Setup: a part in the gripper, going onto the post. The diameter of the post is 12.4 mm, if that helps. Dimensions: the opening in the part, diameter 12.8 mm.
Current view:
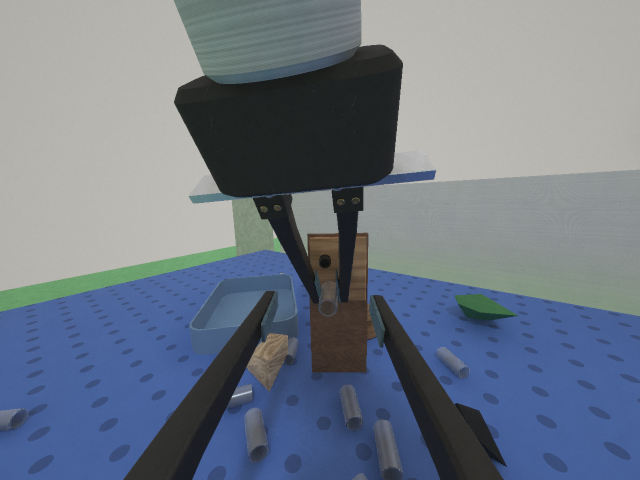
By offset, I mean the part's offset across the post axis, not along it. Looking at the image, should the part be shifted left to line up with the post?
Yes
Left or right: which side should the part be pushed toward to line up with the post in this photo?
left
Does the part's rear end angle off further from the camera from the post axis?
yes
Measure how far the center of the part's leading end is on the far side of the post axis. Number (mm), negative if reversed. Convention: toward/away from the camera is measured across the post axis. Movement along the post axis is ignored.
22.0
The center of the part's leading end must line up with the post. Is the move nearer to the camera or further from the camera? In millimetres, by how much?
22.0 mm nearer
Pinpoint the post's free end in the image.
[324, 263]
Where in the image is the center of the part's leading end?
[330, 288]
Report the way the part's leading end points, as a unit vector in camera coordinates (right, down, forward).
[0.10, -0.26, 0.96]
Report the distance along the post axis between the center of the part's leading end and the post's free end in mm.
Unclear from this far: about 5 to 28 mm. A closer look would help.
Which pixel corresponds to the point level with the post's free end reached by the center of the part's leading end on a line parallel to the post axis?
[330, 284]
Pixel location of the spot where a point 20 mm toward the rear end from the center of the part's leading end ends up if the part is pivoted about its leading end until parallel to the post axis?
[330, 297]
